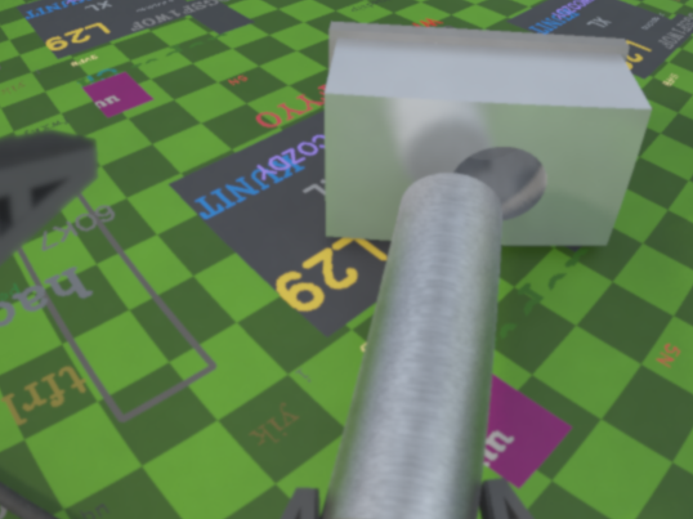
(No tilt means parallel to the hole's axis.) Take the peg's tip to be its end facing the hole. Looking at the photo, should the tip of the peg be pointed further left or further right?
It should be pointed further left.
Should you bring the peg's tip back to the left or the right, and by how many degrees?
The left, 7.7°
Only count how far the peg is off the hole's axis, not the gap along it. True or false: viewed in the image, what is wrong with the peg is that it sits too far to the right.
False
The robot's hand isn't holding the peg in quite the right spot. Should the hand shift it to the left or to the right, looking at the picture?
It should shift it to the right.
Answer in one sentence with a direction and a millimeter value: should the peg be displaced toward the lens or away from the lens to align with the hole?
It should be displaced 4.1 mm away from the lens.
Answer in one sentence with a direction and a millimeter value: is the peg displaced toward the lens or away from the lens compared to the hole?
It is displaced 4.1 mm toward the lens.
